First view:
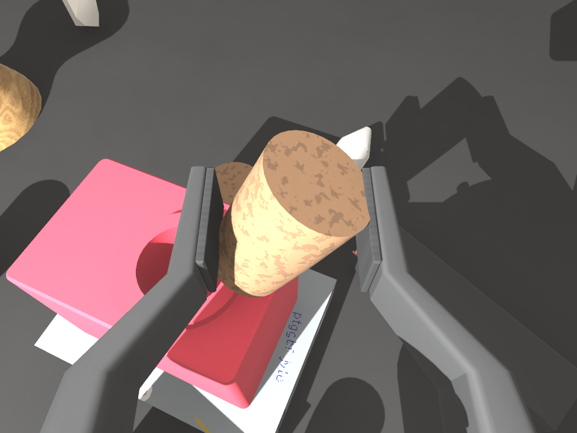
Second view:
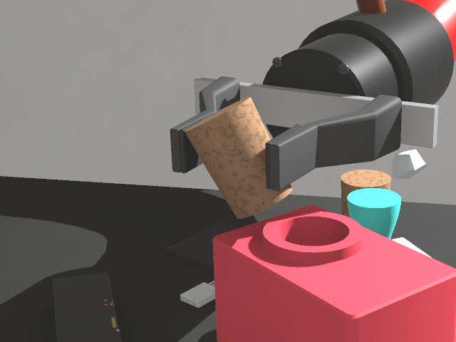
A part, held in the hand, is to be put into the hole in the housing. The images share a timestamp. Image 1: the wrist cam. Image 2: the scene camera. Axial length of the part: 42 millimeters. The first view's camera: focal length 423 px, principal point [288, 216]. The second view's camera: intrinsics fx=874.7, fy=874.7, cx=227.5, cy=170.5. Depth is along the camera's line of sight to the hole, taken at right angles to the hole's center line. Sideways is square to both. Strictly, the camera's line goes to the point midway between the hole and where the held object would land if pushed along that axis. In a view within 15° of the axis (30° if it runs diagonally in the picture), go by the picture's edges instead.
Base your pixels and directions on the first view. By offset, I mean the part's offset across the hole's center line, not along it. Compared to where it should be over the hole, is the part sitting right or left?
right

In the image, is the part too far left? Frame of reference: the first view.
No

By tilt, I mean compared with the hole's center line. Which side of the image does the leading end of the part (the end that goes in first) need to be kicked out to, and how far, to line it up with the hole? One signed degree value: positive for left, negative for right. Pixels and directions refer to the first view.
-27°

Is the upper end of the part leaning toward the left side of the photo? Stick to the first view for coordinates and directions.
No

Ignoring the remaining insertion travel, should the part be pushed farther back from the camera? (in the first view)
Yes.
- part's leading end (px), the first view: [249, 257]
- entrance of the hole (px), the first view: [181, 264]
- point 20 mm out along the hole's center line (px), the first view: [166, 235]
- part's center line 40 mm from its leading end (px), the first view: [316, 184]
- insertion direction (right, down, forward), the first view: [0.00, 0.52, 0.86]
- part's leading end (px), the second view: [264, 203]
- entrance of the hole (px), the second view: [312, 230]
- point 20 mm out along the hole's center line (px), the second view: [312, 184]
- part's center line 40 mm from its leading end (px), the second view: [219, 117]
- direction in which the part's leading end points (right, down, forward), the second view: [0.47, 0.88, 0.12]
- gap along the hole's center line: 7.3 mm
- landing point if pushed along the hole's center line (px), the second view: [265, 219]
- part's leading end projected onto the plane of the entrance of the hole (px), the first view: [251, 267]
